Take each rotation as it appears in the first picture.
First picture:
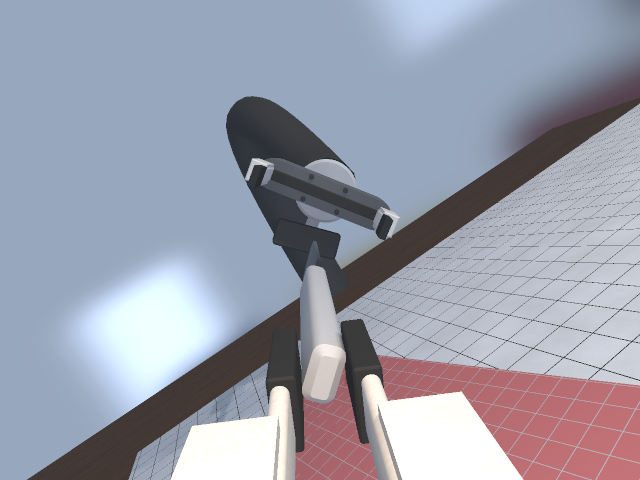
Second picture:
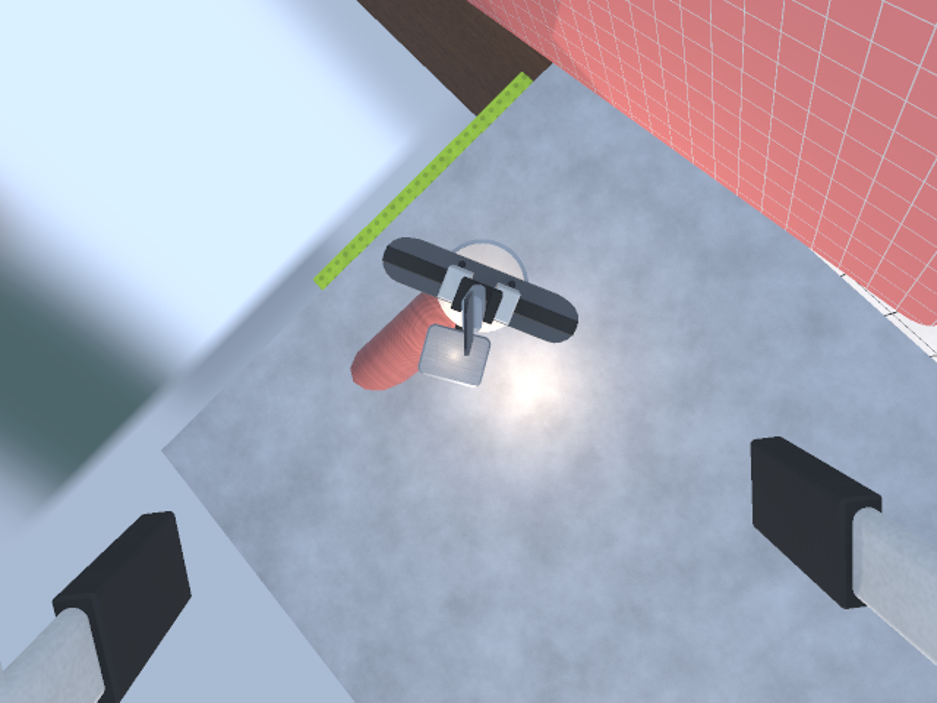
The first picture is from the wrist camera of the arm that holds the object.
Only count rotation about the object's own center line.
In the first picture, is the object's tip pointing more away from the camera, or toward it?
Away
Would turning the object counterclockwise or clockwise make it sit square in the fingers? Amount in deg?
21.6° counterclockwise
